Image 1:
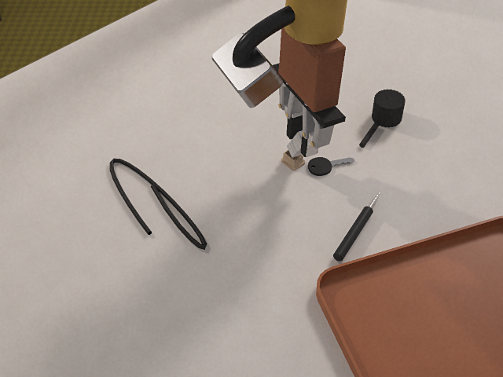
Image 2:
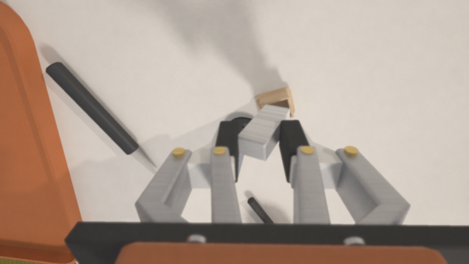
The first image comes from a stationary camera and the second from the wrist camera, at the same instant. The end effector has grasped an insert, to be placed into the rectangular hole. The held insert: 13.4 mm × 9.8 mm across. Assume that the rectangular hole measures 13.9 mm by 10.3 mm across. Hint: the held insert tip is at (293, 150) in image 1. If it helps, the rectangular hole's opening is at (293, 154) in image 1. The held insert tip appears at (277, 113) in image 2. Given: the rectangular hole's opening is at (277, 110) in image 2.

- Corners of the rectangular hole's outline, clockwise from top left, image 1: (284, 152), (292, 148), (301, 155), (294, 160)

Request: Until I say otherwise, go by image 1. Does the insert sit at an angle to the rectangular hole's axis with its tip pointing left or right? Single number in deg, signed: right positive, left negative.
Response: -19

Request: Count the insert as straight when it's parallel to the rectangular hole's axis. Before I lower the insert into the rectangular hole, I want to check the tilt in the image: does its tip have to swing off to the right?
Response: Yes

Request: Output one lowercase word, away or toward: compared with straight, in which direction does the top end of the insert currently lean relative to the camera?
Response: toward
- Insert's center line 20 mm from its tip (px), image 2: (263, 133)

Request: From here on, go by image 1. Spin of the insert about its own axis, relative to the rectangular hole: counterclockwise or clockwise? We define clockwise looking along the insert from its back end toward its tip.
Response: Clockwise

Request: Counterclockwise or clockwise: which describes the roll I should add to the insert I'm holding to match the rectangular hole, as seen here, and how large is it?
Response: Counterclockwise, 15°.
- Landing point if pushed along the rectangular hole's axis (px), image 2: (277, 110)

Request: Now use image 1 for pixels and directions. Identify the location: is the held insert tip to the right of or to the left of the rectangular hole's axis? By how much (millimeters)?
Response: 0 mm
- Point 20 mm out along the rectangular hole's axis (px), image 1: (293, 139)

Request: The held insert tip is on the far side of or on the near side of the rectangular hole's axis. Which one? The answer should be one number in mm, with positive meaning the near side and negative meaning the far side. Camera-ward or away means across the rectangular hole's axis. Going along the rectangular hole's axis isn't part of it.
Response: 0
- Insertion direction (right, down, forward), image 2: [0.06, -0.45, 0.89]
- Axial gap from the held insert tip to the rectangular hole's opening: 4 mm
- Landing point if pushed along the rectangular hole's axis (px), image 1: (293, 153)
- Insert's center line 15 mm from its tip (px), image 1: (298, 144)
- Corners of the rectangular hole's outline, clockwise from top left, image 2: (262, 105), (287, 99), (291, 116), (266, 122)
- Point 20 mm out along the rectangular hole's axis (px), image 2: (281, 126)
